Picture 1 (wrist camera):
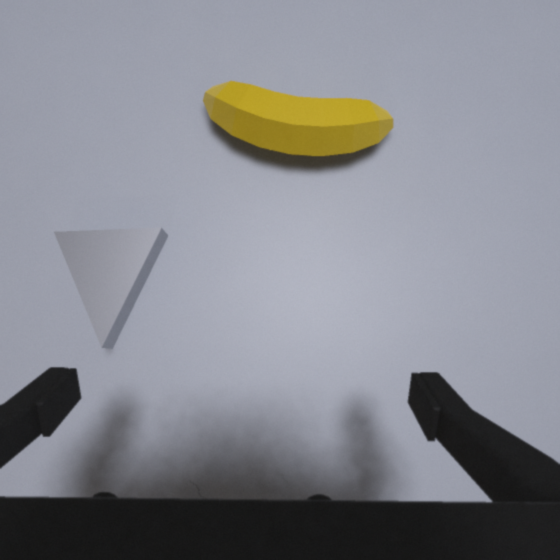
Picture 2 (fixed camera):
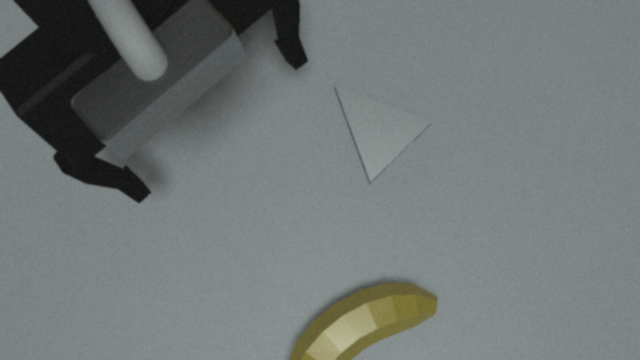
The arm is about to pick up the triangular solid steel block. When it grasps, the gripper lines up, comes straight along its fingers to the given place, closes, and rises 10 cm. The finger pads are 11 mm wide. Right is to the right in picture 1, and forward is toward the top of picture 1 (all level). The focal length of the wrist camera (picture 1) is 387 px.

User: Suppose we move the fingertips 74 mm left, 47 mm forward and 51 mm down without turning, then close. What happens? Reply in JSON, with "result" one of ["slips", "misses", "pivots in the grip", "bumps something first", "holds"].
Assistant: {"result": "misses"}

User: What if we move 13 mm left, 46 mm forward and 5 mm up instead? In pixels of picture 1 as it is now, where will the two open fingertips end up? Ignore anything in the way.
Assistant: [48, 236] and [365, 240]

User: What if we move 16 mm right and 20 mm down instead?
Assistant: [150, 380] and [432, 383]

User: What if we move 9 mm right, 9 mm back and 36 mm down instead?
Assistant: [144, 402] and [402, 405]

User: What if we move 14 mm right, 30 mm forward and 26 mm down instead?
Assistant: [155, 300] and [416, 304]
